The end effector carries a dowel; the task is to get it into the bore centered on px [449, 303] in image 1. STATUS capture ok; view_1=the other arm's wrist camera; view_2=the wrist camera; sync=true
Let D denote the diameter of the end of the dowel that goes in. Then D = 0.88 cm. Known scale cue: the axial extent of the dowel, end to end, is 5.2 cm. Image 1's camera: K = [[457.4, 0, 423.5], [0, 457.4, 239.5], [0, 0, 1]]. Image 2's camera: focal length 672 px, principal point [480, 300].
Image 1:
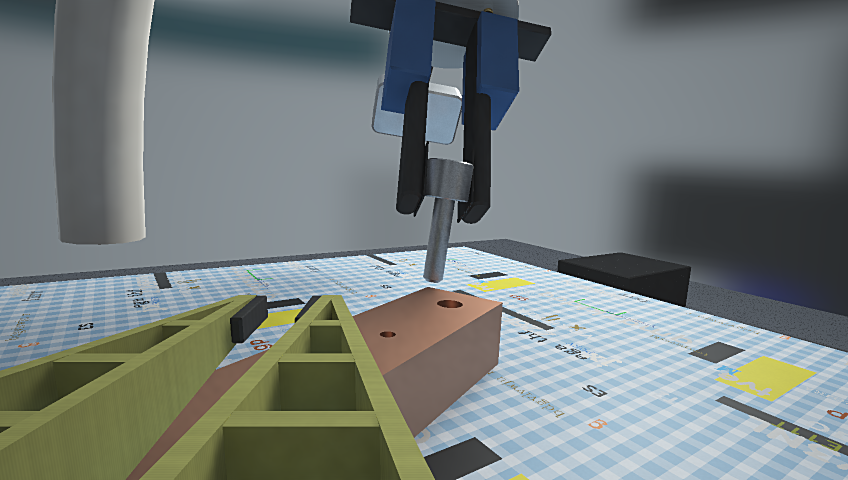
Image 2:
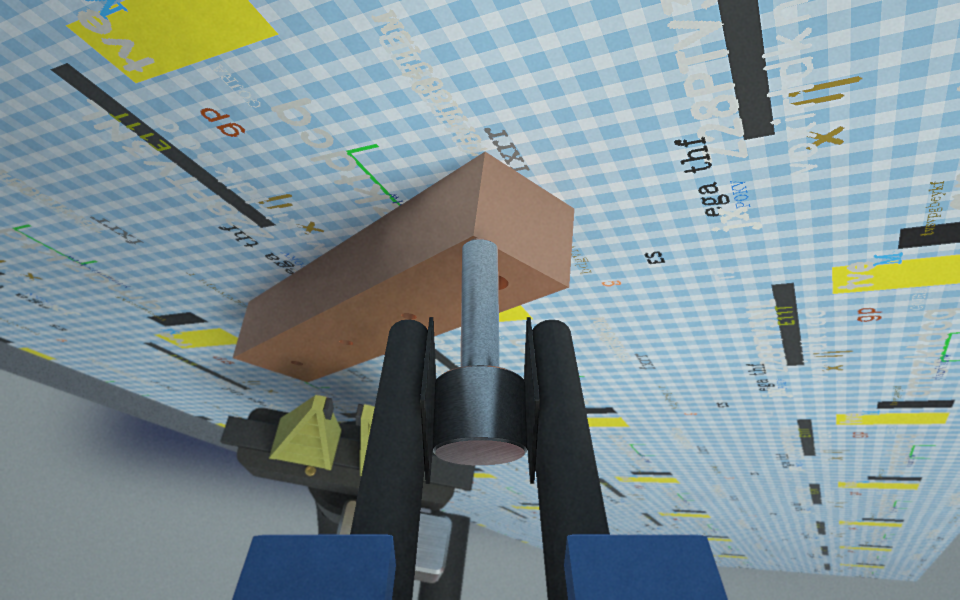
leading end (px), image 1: [432, 281]
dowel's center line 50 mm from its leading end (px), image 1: [449, 167]
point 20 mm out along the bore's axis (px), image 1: [452, 253]
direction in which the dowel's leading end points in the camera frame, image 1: [-0.15, 0.98, 0.09]
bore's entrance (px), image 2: [490, 282]
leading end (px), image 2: [480, 244]
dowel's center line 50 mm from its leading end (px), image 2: [480, 443]
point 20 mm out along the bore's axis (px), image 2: [482, 348]
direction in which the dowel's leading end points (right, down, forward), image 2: [0.00, -0.88, 0.48]
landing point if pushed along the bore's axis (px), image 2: [481, 236]
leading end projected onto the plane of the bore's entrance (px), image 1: [432, 286]
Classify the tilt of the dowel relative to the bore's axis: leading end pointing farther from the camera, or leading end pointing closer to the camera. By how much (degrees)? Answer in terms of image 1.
closer, 5 degrees
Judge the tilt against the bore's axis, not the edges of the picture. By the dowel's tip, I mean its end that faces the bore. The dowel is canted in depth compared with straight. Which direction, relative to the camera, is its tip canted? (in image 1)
Toward the camera
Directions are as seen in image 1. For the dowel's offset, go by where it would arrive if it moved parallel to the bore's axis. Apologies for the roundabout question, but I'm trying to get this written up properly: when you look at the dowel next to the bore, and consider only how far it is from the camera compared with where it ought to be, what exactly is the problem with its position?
It's too far from the camera
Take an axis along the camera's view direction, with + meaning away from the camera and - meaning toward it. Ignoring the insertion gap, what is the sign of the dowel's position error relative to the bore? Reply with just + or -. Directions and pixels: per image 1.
+
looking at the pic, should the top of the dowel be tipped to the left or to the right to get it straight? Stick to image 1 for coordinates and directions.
left
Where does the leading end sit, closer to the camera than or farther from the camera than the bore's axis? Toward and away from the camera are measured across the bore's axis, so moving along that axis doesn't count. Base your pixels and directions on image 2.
closer
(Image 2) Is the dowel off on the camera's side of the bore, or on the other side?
the camera's side
